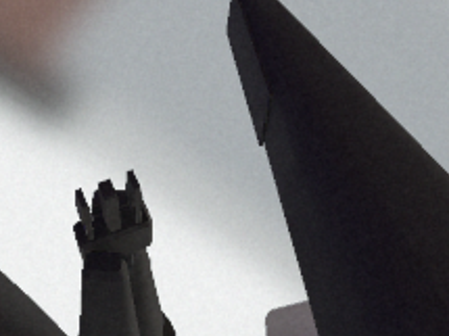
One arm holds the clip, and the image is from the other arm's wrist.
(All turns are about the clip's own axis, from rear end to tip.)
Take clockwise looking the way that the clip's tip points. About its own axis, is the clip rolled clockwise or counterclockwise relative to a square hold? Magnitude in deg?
clockwise, 26°
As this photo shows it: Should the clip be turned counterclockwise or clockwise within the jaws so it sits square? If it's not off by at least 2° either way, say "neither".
clockwise
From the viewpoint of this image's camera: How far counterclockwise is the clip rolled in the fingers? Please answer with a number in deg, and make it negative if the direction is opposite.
26
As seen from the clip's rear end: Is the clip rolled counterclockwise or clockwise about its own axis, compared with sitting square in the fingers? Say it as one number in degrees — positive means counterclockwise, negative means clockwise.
-26
